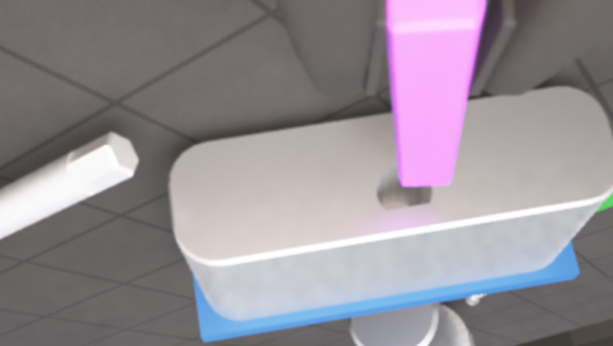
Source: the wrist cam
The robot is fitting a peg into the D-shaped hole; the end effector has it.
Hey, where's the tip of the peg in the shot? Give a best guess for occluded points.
(425,171)
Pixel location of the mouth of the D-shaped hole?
(404,191)
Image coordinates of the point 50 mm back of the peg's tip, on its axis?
(430,69)
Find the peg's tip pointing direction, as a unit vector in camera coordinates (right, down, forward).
[0.12, 0.10, 0.99]
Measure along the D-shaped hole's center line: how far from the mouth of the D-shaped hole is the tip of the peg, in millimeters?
10.3 mm
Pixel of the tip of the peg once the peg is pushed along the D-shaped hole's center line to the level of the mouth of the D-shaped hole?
(418,193)
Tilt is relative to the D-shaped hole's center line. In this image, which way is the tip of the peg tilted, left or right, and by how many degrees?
Right, 4 degrees
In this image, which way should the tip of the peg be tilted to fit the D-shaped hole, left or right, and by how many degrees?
Left, 4 degrees
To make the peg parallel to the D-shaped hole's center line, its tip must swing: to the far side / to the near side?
Near side
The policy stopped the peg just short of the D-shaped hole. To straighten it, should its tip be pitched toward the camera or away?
Its tip should be pitched toward the camera.
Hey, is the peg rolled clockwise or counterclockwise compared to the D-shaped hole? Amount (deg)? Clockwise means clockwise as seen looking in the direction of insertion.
Clockwise, 10 degrees
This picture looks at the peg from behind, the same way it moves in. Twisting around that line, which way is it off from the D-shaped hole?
Clockwise.
